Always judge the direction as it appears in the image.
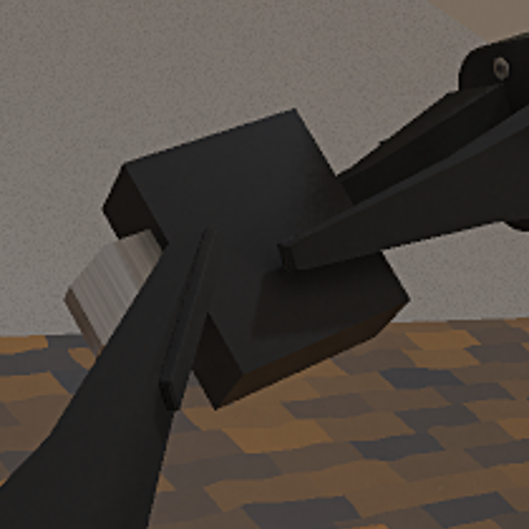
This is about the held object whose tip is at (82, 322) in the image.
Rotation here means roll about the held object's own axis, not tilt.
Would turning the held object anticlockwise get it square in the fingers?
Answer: No
